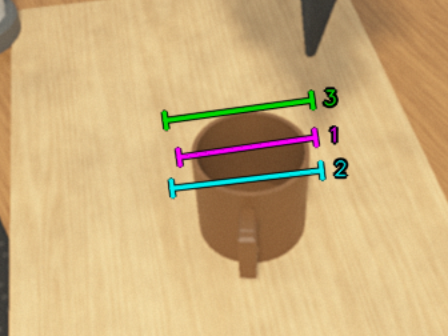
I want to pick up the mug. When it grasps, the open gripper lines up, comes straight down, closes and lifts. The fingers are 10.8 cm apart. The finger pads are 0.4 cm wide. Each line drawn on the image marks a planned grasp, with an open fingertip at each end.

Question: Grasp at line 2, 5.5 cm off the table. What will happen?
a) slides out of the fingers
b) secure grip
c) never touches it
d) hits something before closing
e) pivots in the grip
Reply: b
